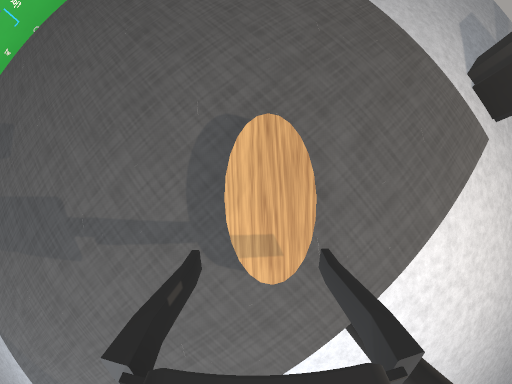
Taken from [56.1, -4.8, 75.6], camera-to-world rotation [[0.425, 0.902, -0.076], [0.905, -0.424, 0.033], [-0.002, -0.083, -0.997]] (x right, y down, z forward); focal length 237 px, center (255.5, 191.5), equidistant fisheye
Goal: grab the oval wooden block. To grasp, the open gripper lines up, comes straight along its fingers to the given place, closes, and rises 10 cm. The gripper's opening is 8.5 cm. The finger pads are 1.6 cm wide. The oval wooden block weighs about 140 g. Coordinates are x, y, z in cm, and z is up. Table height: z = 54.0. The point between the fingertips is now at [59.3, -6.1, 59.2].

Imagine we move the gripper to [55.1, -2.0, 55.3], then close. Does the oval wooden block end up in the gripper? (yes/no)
no

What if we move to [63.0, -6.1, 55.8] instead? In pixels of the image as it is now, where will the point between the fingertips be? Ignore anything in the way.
[277, 289]

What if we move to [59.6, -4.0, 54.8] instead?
[282, 243]

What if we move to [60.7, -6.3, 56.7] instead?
[264, 269]

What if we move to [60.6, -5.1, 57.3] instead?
[277, 264]

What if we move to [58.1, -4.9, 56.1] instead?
[266, 233]

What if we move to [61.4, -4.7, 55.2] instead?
[283, 265]

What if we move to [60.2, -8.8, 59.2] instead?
[230, 286]
